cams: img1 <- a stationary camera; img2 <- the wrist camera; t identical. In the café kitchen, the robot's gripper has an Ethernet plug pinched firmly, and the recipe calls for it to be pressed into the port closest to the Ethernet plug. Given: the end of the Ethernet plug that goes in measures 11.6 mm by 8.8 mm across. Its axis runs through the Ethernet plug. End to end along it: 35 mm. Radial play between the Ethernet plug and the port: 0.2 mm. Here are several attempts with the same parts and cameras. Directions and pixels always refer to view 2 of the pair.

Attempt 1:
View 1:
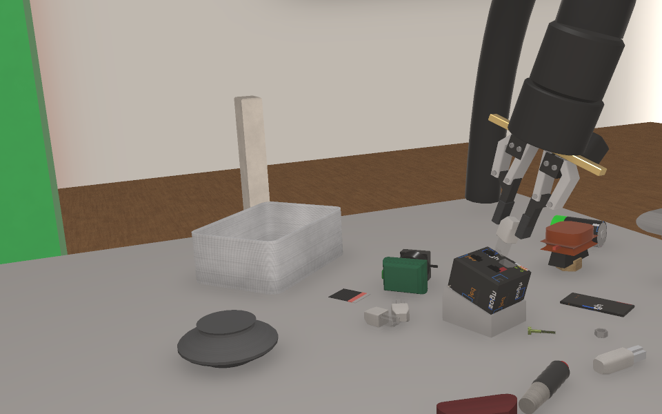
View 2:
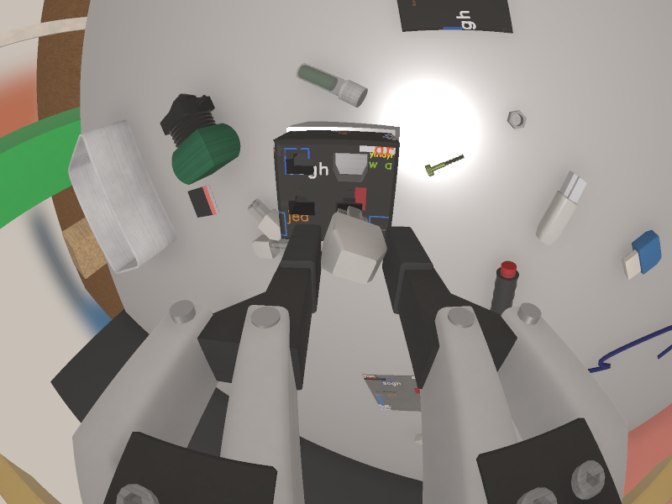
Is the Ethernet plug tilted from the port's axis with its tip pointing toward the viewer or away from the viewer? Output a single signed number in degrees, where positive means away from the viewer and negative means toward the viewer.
5

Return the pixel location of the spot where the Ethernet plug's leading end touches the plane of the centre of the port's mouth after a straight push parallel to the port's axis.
(351, 204)

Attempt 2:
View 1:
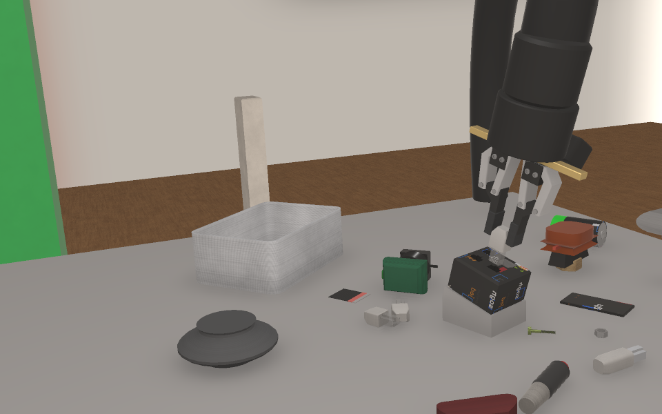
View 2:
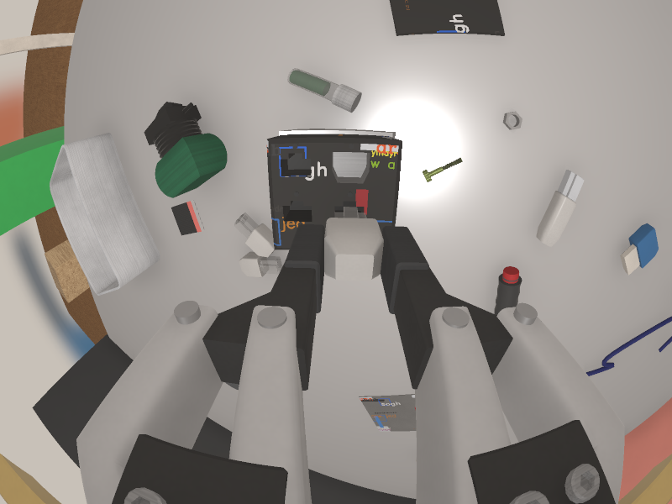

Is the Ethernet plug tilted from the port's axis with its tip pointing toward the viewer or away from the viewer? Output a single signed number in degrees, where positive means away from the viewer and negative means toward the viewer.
0

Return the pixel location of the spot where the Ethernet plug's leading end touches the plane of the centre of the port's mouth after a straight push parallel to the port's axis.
(349, 214)

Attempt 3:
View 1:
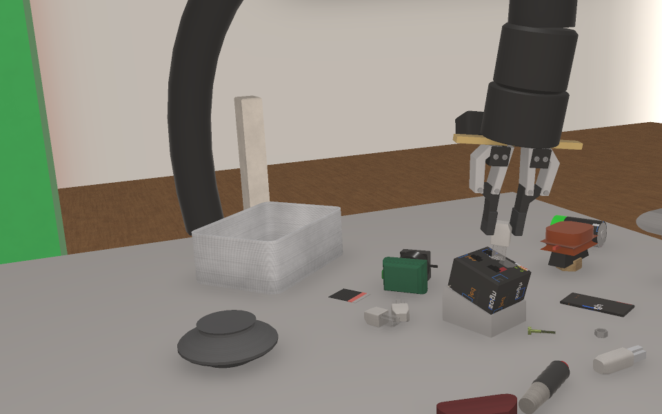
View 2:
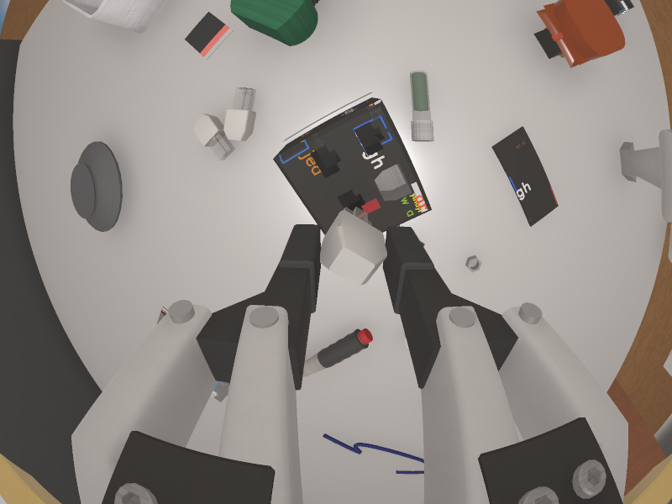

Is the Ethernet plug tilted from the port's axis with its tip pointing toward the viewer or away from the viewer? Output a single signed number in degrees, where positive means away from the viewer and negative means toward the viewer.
7

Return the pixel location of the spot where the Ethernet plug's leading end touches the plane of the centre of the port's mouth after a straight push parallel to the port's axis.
(352, 208)
